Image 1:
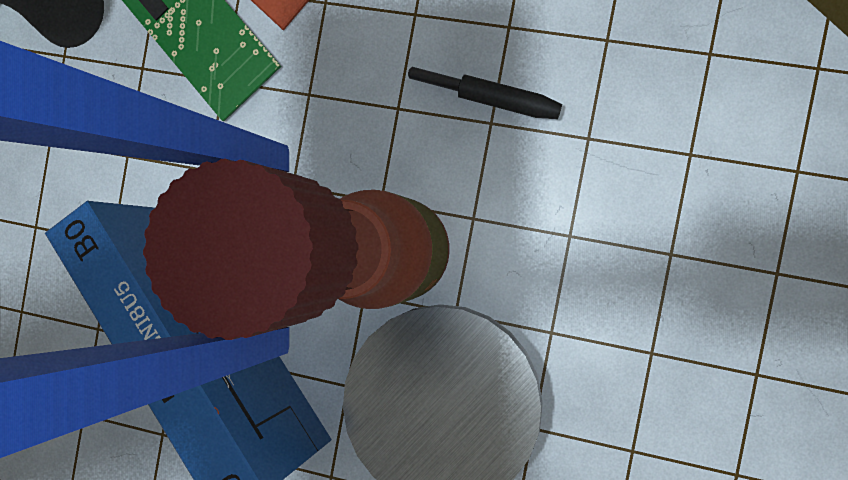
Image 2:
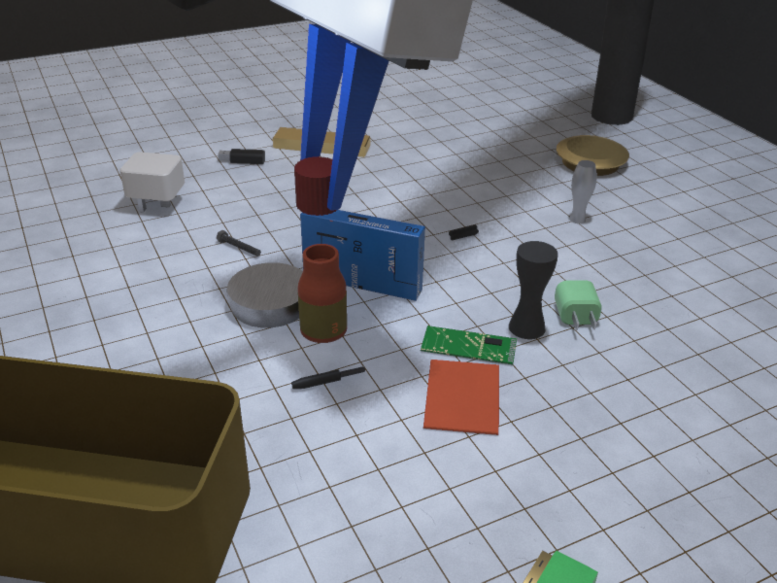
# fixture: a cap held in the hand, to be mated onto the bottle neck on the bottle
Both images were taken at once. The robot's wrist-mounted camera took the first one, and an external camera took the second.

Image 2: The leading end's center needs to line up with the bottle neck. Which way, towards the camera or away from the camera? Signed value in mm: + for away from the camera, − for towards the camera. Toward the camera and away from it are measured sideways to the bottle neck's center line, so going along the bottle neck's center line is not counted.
0

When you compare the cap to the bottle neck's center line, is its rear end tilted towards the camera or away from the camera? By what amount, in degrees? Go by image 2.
0°
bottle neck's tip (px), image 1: (341, 249)
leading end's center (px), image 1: (286, 249)
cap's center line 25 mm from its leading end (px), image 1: (232, 249)
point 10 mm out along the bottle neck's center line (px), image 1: (329, 249)
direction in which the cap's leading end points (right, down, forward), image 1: [0.19, 0.00, 0.98]
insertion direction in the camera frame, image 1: [0.18, 0.00, 0.98]
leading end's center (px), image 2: (318, 204)
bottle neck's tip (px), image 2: (320, 253)
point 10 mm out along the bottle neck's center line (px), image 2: (320, 240)
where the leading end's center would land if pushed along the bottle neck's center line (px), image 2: (320, 253)
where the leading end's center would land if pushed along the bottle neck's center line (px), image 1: (341, 249)
